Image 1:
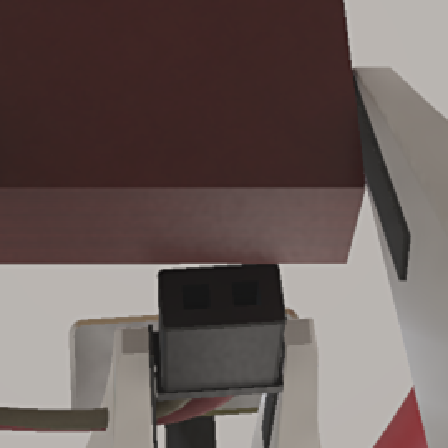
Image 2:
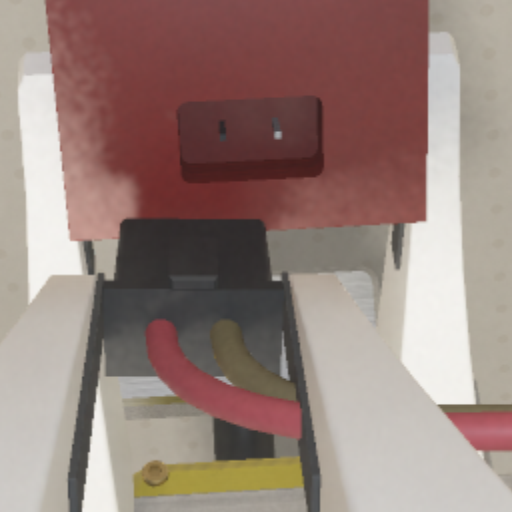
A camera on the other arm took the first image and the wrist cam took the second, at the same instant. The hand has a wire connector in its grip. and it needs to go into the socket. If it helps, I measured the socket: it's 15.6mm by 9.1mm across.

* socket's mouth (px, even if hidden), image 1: (163, 185)
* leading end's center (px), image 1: (221, 295)
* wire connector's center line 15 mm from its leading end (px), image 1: (217, 351)
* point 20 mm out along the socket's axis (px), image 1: (163, 267)
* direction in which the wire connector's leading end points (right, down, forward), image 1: [0.01, -0.60, -0.80]
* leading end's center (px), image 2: (192, 255)
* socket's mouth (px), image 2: (251, 140)
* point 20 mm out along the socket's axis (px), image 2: (260, 198)
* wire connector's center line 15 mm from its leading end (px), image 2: (193, 316)
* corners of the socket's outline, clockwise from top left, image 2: (176, 102), (322, 95), (323, 176), (181, 184)
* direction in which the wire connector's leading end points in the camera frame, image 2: [-0.04, -0.45, 0.89]
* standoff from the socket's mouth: 9.8 mm
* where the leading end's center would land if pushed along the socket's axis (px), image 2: (192, 224)
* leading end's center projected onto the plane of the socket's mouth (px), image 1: (224, 254)
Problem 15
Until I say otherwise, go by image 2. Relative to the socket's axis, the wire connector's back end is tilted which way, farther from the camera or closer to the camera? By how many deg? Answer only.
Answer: farther, 2 degrees
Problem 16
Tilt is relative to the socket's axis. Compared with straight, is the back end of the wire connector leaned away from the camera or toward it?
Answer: Away from the camera
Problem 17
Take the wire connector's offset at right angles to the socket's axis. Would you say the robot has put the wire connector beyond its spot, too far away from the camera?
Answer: Yes
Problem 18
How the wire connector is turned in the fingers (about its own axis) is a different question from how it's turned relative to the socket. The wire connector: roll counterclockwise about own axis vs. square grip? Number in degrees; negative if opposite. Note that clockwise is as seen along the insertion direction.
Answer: -1
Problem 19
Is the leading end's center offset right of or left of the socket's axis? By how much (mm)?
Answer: left, 7.2 mm
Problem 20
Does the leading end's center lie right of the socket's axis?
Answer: no
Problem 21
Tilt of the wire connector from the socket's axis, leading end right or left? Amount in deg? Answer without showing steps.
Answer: 0 degrees
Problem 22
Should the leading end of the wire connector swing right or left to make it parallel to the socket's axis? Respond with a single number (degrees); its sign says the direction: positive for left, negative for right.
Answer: 0
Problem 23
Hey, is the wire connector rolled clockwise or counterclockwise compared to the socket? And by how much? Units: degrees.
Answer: clockwise, 4 degrees
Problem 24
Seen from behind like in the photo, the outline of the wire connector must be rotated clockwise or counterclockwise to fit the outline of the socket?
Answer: counterclockwise
